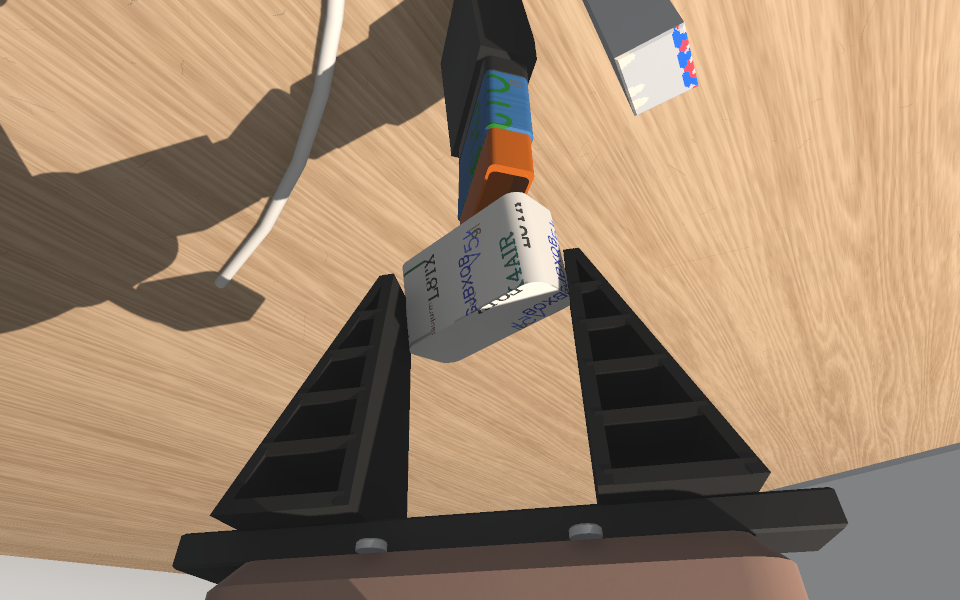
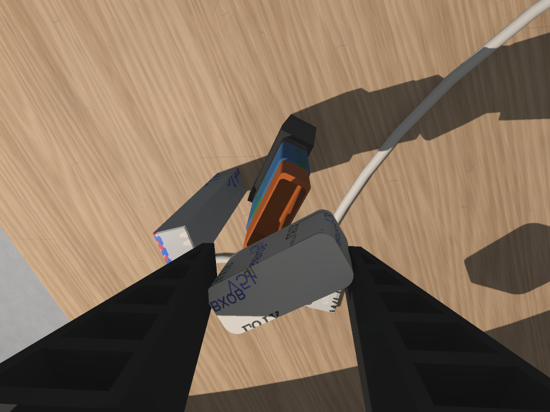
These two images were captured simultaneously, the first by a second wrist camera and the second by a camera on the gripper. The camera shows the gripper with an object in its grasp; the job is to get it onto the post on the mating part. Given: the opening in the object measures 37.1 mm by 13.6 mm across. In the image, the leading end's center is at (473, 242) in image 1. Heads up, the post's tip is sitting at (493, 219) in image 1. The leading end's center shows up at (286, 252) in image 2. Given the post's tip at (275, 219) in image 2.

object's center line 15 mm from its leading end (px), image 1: (482, 294)
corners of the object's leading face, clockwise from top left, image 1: (396, 267), (515, 186), (557, 214), (440, 286)
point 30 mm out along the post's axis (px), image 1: (496, 307)
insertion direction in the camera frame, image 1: [0.00, -0.79, 0.61]
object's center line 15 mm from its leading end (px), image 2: (280, 272)
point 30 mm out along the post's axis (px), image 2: (270, 267)
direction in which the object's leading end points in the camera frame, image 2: [0.15, -0.25, 0.96]
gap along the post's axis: 0.0133 m
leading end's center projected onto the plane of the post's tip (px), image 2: (286, 233)
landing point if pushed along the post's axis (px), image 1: (473, 205)

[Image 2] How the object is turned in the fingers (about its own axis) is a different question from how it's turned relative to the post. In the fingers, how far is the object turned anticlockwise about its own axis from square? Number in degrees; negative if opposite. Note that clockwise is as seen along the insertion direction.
+31

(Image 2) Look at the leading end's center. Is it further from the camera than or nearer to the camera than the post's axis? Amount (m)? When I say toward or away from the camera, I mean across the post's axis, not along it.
0.0056 m further

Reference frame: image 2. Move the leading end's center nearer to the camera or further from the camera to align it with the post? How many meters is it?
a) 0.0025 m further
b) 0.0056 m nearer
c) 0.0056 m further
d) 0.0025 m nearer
b

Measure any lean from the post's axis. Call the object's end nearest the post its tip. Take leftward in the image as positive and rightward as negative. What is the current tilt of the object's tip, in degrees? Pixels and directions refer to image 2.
-6°

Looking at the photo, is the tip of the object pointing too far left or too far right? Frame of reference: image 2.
It's pointing too far right.

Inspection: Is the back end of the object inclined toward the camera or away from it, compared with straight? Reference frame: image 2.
The back end is inclined 10° toward the camera.

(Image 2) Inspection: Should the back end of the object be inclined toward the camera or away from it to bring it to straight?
The back end should be inclined 10° away from the camera.

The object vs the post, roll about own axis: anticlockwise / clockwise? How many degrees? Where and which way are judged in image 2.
33° clockwise

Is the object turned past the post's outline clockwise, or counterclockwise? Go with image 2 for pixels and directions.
clockwise

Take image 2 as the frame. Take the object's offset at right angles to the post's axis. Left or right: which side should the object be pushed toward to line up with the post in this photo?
left

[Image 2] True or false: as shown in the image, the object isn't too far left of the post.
True

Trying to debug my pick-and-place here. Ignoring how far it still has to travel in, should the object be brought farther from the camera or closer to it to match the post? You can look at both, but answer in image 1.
Farther

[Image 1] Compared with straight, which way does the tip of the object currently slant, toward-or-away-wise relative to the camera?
Toward the camera

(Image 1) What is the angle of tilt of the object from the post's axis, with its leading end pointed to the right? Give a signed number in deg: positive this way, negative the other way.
-8

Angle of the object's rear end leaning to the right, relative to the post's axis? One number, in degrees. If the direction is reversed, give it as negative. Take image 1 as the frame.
+8
